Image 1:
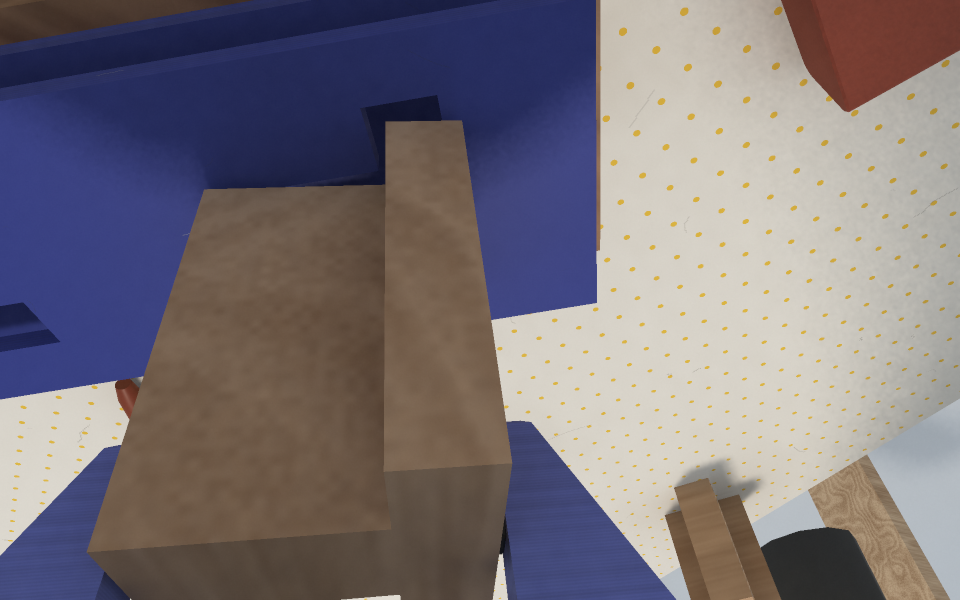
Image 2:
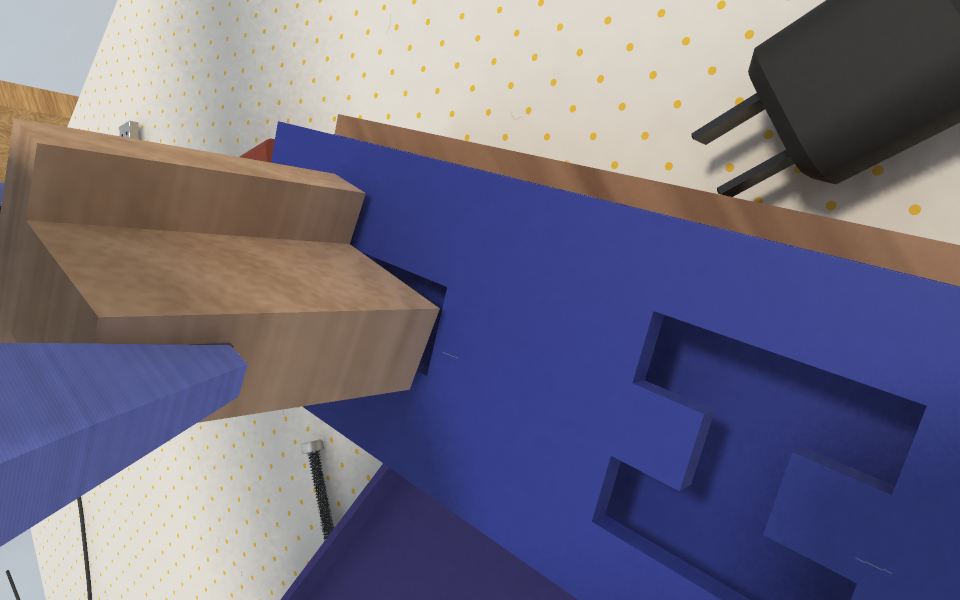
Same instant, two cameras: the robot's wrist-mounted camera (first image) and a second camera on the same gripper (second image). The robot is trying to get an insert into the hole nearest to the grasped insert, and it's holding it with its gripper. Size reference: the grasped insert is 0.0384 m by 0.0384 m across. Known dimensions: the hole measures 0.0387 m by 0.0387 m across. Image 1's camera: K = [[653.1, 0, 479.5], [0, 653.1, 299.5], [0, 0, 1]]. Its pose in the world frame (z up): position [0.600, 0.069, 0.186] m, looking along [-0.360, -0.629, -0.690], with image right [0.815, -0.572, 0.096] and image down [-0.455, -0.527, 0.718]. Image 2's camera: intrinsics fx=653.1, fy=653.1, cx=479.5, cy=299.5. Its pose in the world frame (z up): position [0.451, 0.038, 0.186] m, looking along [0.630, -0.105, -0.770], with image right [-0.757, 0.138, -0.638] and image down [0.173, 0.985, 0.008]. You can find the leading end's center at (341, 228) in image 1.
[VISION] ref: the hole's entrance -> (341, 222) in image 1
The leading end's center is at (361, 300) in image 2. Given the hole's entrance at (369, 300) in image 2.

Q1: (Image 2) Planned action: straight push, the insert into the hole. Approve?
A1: No. Roll the insert 10° anticlockwise, as seen from its tail end. Then guide it straight in.
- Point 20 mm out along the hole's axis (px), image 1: (334, 311)
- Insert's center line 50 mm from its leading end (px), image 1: (317, 524)
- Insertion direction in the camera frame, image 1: [-0.10, -0.72, 0.69]
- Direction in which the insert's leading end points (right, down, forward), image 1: [-0.10, -0.72, 0.69]
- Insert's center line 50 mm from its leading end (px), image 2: (78, 303)
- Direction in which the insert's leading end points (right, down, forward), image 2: [0.64, -0.01, 0.77]
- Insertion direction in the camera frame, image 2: [0.64, -0.01, 0.77]
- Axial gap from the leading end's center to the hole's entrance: 1.8 mm
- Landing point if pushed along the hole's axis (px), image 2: (368, 300)
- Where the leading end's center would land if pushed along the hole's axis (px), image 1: (341, 221)
